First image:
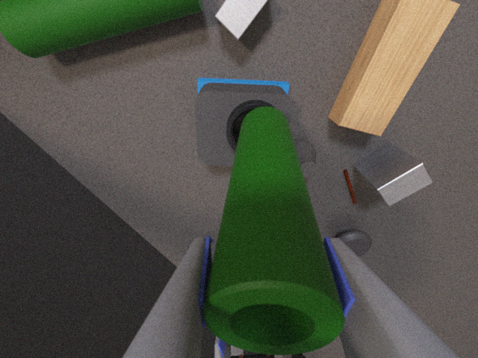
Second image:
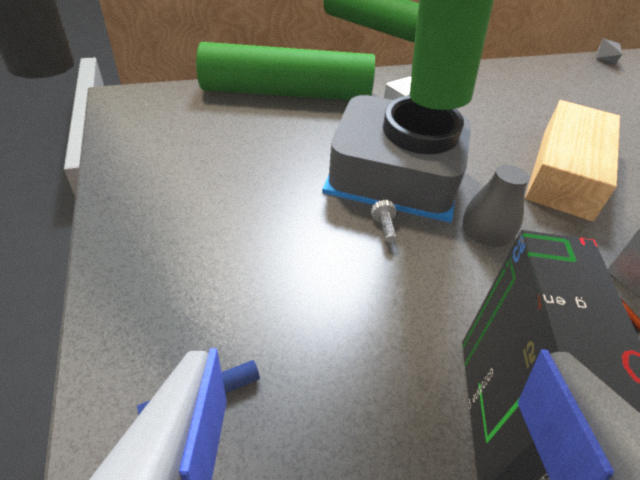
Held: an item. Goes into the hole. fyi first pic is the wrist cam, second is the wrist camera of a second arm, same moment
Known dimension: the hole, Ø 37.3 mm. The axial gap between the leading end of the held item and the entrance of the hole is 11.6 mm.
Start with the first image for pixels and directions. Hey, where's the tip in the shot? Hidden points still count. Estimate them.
(264, 130)

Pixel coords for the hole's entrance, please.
(255, 133)

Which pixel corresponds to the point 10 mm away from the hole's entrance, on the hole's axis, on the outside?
(256, 138)

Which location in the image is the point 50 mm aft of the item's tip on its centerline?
(265, 161)

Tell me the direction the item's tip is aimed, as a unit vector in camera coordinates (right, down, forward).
[0.09, -0.55, 0.83]

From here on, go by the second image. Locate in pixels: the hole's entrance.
(424, 115)

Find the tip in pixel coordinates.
(440, 94)

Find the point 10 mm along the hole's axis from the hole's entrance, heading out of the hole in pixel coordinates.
(428, 101)

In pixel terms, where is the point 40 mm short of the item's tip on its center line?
(451, 23)

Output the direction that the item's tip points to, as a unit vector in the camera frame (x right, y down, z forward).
[0.04, 0.71, 0.71]

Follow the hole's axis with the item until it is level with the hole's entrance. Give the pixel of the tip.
(435, 111)

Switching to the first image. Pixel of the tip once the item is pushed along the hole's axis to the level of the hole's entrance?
(263, 124)

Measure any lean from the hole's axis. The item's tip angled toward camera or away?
away

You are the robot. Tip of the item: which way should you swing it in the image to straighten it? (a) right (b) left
b

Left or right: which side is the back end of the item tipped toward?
Left

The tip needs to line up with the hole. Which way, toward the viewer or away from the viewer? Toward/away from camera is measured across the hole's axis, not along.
Away

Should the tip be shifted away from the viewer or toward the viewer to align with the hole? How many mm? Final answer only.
Away, 5 mm
